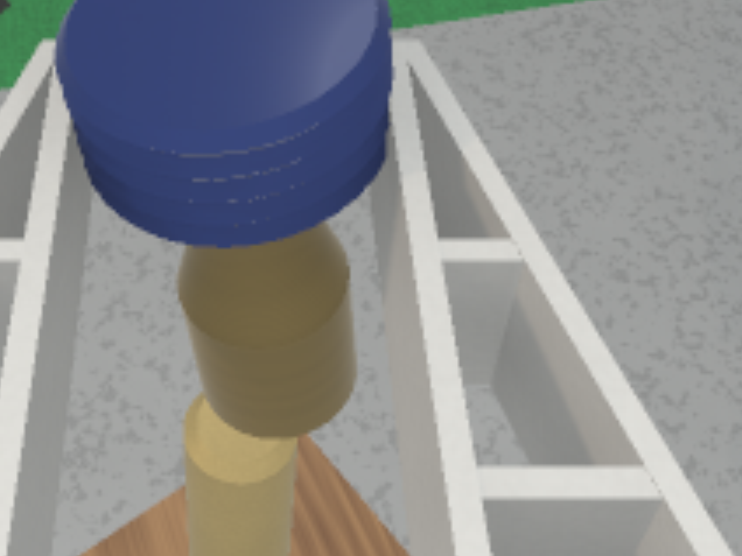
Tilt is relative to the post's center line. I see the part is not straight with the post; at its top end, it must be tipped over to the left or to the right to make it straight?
It must be tipped to the right.
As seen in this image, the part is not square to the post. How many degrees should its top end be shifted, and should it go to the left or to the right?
6.9 degrees, to the right
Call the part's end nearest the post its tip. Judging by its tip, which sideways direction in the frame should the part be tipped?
Left
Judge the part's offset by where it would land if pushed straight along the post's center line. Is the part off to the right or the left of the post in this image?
The right
